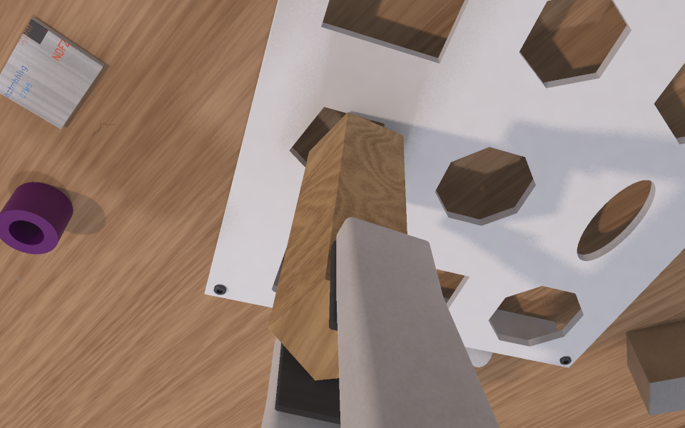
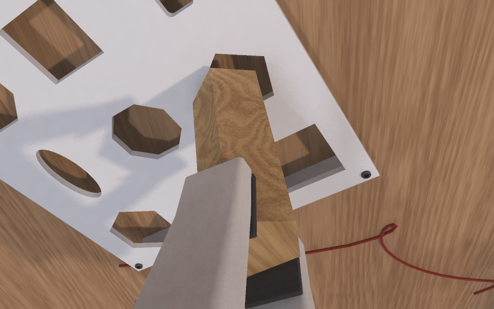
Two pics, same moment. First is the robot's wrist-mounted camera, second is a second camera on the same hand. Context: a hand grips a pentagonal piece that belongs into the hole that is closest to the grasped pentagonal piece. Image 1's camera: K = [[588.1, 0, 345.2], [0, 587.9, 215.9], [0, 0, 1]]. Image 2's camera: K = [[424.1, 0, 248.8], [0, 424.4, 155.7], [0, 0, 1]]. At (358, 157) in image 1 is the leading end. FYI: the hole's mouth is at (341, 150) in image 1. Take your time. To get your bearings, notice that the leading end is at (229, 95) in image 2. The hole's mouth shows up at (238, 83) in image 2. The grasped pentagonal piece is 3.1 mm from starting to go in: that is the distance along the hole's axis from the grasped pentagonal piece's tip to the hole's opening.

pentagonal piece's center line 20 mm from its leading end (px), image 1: (355, 190)
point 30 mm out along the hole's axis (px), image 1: (341, 210)
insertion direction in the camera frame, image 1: [-0.01, -0.65, 0.76]
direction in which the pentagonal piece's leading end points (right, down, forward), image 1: [0.06, -0.57, 0.82]
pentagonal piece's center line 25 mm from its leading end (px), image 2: (235, 133)
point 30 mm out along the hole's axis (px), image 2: (237, 128)
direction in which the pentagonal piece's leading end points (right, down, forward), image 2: [-0.14, -0.69, 0.71]
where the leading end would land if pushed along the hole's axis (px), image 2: (229, 91)
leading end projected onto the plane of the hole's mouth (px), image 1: (358, 151)

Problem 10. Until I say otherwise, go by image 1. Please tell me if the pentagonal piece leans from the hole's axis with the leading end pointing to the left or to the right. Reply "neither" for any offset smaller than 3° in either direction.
right

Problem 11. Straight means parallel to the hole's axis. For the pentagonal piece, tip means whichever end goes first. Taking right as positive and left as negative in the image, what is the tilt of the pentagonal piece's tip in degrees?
4°

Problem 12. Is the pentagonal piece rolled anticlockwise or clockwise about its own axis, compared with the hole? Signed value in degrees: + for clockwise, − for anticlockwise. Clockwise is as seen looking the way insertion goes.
5

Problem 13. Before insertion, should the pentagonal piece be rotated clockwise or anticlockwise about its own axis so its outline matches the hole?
anticlockwise

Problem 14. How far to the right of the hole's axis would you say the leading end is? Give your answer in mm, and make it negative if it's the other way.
5.5

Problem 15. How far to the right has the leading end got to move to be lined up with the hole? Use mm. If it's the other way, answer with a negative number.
-5.5

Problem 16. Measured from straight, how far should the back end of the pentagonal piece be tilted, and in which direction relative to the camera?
6°, away from the camera

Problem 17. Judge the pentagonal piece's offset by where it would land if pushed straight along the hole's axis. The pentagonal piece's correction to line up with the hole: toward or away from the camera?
Toward

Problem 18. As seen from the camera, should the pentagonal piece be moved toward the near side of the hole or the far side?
near
